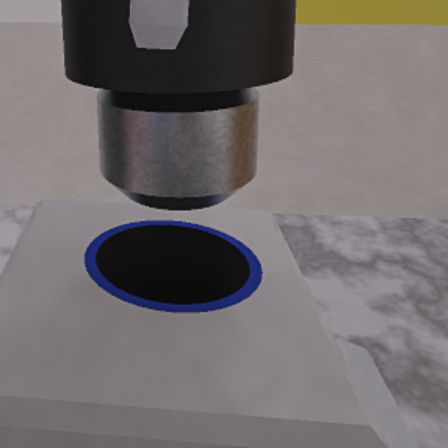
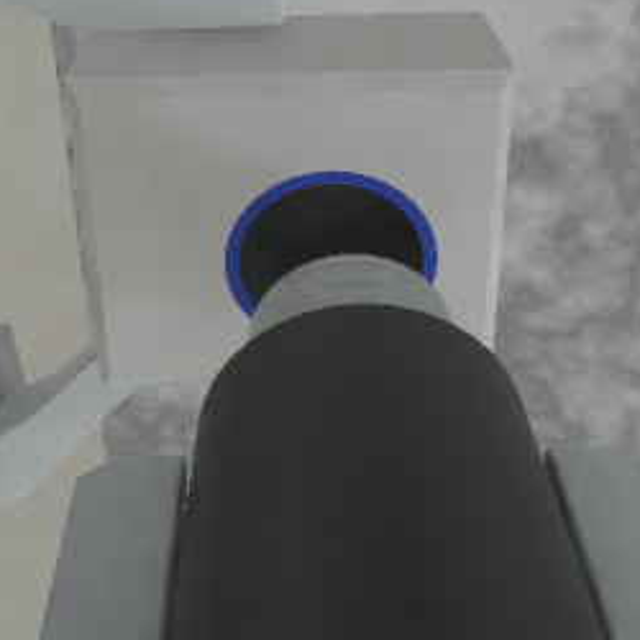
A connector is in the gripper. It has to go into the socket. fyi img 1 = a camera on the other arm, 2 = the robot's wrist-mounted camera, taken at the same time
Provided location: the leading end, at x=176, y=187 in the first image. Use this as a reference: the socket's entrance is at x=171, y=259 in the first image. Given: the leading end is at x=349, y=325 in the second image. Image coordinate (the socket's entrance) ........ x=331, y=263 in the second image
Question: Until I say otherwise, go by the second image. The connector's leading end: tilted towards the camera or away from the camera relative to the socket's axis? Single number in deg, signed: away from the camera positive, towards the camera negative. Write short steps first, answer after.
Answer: If it were straight, the connector would be seen about 40° from end-on
It's seen about 37° from end-on
Its tail end leans 40 - 37 = 3° towards the camera, so its leading end points away from the camera
So: 3
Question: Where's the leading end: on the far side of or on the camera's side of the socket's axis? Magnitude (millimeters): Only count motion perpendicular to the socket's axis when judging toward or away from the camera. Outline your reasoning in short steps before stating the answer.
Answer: The second image: leading end at x=349, y=325, socket at x=331, y=263
The first image: leading end at x=176, y=187, socket at x=171, y=259
Let g be the gap along the axis, d the offset away from the second image's camera, and s the offset to the right in the second image
s ≈ 1.2 mm
In the second image it looks 5.4 mm out along the axis: 0.59 g + 0.81 d - 0.01 s = 5.4
In the first image it looks 8.1 mm out along the axis: 0.87 g + 0.07 d + 0.49 s = 8.1
Solving: g = 8.6 mm, d = 0.4 mm
So: 0.4 mm to the far side
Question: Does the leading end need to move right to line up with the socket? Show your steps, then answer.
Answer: Leading end at x=349, y=325, socket at x=331, y=263
Gap along the axis ≈ 8.6 mm
Pushed straight in, it lands at x=343, y=265
Its miss has a component of 12.0 px right
Scale that way ≈ 10.32 px/mm
Offset = 12.0 / 10.32 = 1.2 mm
So: No
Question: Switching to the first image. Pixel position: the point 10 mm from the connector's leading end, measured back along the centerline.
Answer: x=176, y=104
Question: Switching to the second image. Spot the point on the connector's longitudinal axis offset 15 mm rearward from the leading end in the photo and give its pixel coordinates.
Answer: x=362, y=454
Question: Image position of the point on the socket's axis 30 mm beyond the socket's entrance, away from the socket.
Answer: x=354, y=538
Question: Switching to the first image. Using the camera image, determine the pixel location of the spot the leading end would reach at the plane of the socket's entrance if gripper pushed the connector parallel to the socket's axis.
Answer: x=173, y=254
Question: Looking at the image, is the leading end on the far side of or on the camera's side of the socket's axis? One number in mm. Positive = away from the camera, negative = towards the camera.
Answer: 1.2
